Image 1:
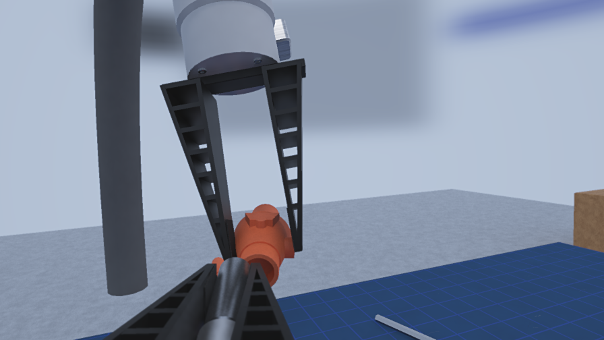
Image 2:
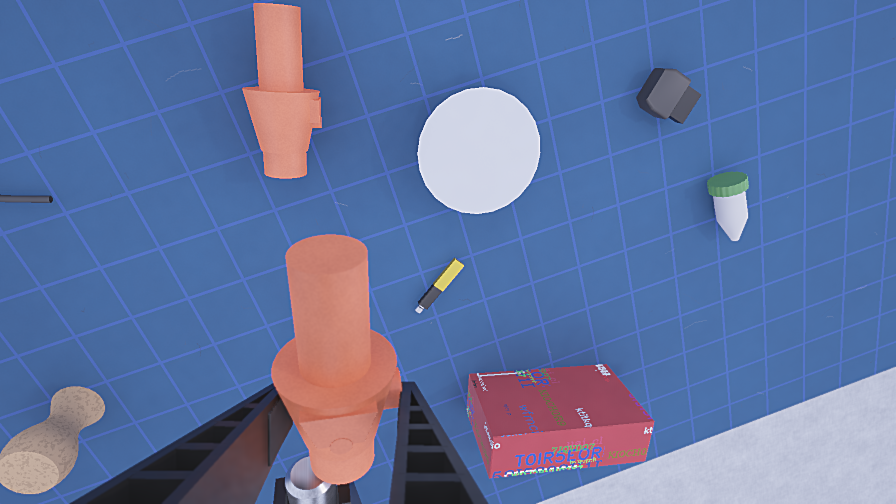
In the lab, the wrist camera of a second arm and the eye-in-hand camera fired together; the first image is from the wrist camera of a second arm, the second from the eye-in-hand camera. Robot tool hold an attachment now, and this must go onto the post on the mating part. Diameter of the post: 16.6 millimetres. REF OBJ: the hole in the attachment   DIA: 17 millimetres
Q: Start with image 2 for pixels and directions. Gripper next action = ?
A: Swing the attachment's back end 4.8° nearer to the camera, pivoting on its leading end. Shift the attachment 12 mm to the left and 2 mm nearer to the camera. Then push it straight on.
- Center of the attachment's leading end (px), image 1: (258, 272)
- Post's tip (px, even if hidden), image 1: (235, 269)
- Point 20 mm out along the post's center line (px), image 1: (239, 249)
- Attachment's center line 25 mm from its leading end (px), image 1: (261, 251)
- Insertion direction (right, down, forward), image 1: [0.07, 0.30, -0.95]
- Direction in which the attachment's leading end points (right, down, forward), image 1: [0.06, 0.22, -0.97]
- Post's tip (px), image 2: (309, 472)
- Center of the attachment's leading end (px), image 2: (342, 457)
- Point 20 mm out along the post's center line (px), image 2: (303, 436)
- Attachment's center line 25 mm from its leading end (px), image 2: (338, 405)
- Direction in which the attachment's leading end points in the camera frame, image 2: [-0.05, 0.87, 0.49]
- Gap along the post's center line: 1 mm
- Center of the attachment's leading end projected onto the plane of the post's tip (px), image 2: (342, 458)
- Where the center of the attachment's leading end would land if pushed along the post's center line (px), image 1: (258, 274)
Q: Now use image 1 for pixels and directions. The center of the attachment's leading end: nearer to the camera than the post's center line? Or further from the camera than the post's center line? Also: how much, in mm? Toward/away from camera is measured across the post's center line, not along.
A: 1 mm further
